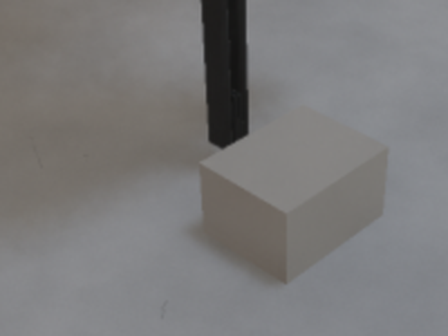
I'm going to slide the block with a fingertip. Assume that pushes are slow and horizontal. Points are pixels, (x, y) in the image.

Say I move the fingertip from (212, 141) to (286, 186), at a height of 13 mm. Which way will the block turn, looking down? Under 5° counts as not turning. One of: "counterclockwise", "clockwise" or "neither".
neither

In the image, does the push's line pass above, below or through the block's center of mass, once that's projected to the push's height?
Through it

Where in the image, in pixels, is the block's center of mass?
(295, 189)

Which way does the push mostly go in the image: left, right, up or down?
right
